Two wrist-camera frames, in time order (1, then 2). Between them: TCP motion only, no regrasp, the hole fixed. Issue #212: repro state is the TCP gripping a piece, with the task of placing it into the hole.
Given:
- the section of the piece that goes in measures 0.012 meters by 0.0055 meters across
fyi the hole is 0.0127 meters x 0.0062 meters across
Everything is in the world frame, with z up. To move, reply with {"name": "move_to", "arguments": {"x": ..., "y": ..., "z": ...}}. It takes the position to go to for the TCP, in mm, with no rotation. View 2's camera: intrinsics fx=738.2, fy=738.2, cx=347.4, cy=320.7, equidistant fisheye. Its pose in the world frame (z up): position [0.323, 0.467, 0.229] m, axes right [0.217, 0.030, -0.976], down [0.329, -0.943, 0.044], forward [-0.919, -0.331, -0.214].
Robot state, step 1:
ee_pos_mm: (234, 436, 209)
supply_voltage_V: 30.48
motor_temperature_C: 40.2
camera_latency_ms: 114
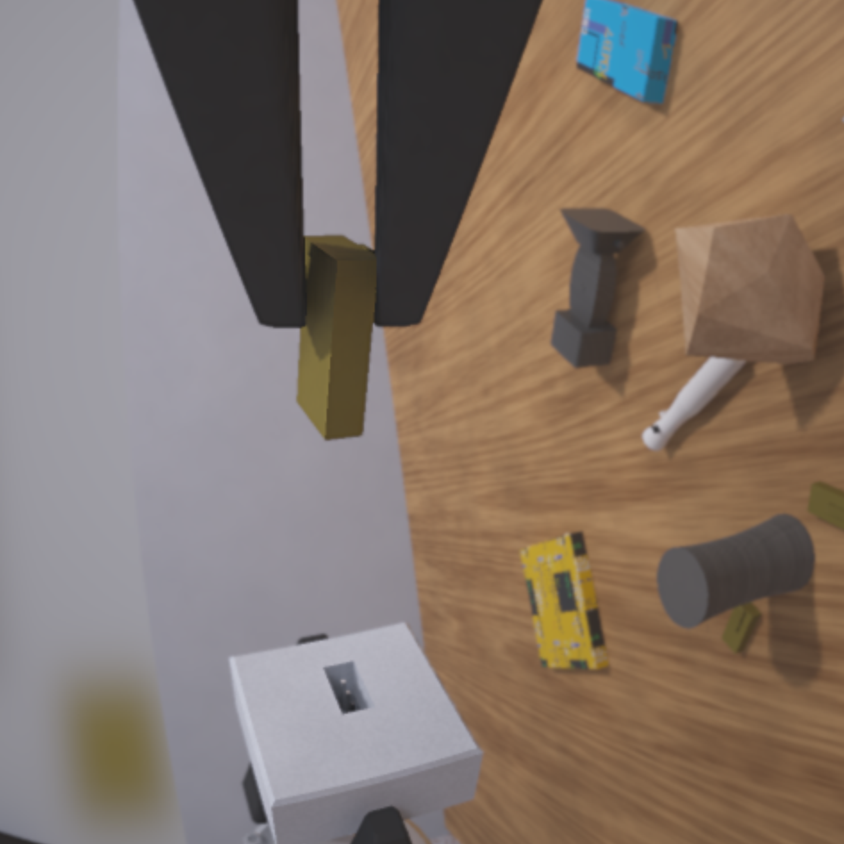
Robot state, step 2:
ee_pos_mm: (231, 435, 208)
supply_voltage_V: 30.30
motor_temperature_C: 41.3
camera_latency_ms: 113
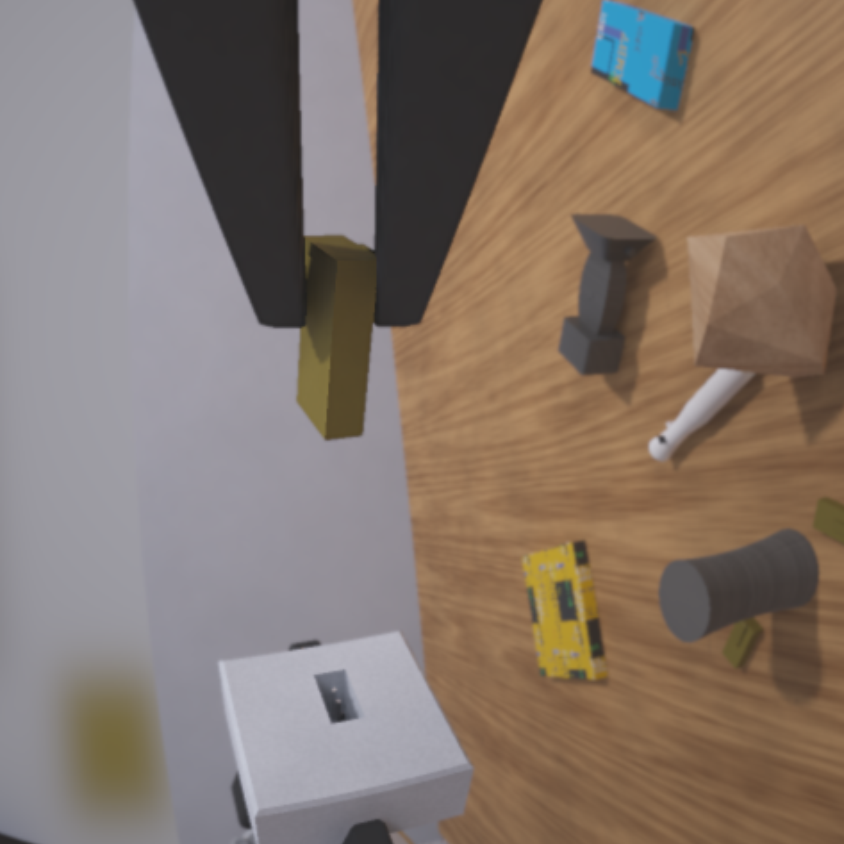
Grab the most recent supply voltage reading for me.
30.30 V
